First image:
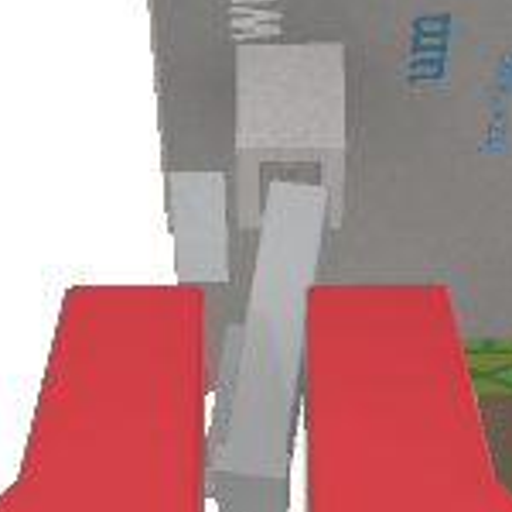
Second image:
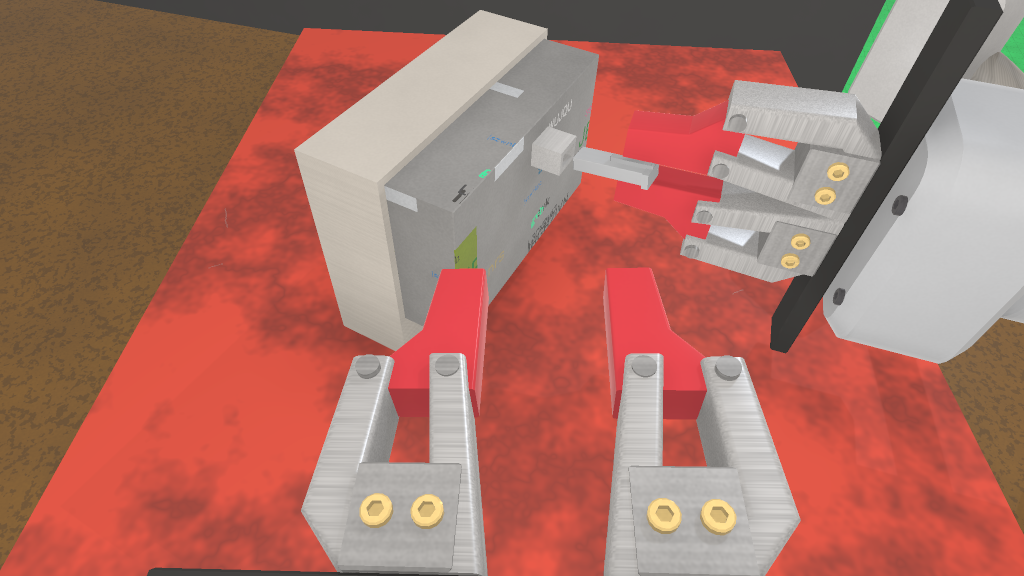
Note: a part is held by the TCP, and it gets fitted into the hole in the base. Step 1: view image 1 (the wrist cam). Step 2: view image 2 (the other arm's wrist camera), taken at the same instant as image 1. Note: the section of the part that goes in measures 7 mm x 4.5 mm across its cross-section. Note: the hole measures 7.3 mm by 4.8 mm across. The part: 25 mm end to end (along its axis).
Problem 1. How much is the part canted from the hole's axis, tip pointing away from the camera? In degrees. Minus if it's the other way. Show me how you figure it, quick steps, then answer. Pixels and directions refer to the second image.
If it were straight, the part would be seen about 74° from end-on
It's seen about 67° from end-on
Its rear end leans 74 - 67 = 7° closer to the camera, so its tip points farther from the camera
Answer: 7
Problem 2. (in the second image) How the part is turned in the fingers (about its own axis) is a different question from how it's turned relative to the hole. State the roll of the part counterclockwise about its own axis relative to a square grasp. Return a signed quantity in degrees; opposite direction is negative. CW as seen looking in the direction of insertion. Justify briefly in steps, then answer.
Across its tip, its midline runs from x=577, y=151 to x=577, y=164
Square in the fingers, that would run from x=577, y=151 to x=577, y=164
So it's rolled about 0°
Answer: 0
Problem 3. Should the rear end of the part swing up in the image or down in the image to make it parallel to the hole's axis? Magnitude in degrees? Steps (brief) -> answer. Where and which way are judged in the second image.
Tip at x=577, y=157
20 mm back along its center line: x=638, y=171
If it were straight, that would be at x=638, y=178
The difference has a component of 6.6 px up in the image
At about 3.45 px/mm, that's 6.6 / 3.45 = 1.9 mm
Its rear end leans asin(1.9 / 20) = 5° that way, so its tip points down in the image
Answer: 5 degrees down
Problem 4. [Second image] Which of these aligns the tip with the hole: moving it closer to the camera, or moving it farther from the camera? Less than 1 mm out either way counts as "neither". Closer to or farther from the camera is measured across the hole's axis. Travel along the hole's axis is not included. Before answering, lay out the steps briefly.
The second image: tip at x=577, y=157, hole at x=567, y=155
The first image: tip at x=300, y=206, hole at x=290, y=189
Let g be the gap along the axis, d the offset away from the second image's camera, and s the offset downward in the second image
s ≈ -0.4 mm
In the second image it looks 3.1 mm out along the axis: 0.96 g + 0.29 d = 3.1
In the first image it looks 1.3 mm out along the axis: 0.81 g - 0.45 d + 0.36 s = 1.3
Solving: g = 2.7 mm, d = 1.7 mm
Answer: closer
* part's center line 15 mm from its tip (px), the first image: x=270, y=379
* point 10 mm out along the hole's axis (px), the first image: x=291, y=298
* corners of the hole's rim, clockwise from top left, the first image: x=259, y=161, x=322, y=160, x=320, y=215, x=259, y=216
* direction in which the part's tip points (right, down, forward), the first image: [0.18, -0.87, 0.47]
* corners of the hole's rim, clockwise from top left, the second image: x=573, y=143, x=572, y=156, x=562, y=168, x=563, y=155
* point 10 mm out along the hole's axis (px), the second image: x=597, y=166
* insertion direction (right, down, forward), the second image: [-0.88, -0.38, 0.30]
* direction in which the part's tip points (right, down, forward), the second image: [-0.86, -0.30, 0.42]
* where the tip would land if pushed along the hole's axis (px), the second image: x=569, y=155
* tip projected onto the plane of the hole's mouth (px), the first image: x=300, y=177
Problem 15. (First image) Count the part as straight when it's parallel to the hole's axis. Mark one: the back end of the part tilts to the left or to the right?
left
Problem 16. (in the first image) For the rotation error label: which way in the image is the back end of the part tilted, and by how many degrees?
Left, 9°
